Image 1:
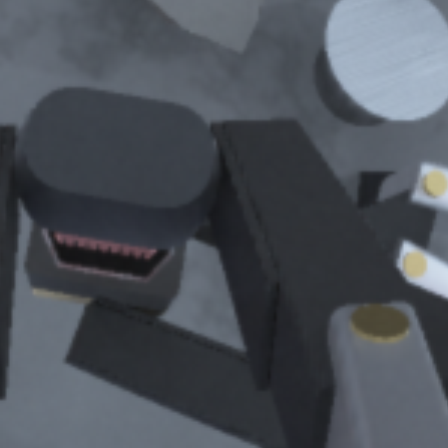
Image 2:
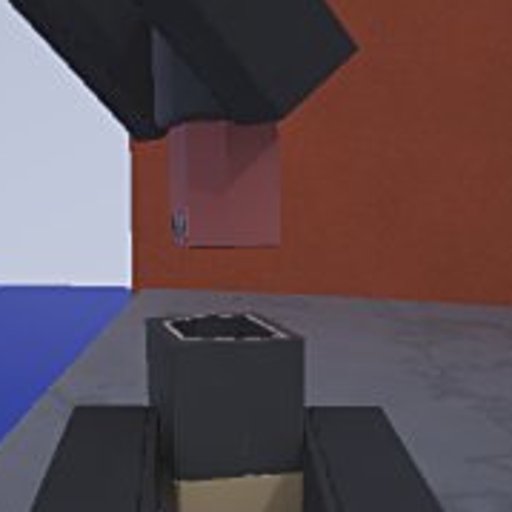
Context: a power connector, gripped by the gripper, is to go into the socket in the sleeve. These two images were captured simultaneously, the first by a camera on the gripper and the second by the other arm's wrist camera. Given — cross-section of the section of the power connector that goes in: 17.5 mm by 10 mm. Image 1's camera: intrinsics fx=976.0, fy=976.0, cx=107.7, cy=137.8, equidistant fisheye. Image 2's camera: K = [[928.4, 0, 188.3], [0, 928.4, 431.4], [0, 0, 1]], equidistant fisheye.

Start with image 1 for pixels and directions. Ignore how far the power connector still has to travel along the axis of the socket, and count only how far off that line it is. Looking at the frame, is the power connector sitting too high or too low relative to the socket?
Too high
